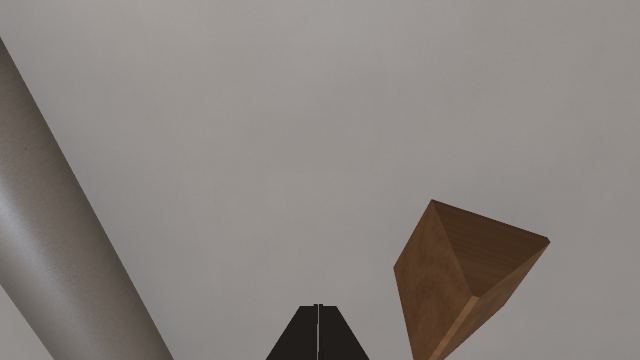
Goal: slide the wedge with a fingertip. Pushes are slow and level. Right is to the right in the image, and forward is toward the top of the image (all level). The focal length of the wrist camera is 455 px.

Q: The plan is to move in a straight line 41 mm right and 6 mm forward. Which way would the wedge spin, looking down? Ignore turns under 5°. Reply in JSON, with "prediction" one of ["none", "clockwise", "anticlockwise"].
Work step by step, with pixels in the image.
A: The push goes from [318, 321] to [466, 305].
In the image, it goes mostly right.
The center of mass is at [464, 277]. Projected to the push's height, it's at [487, 330].
The push's line passes above the center of mass.
Pushing right, above the center of mass, turns it clockwise.
Answer: {"prediction": "clockwise"}
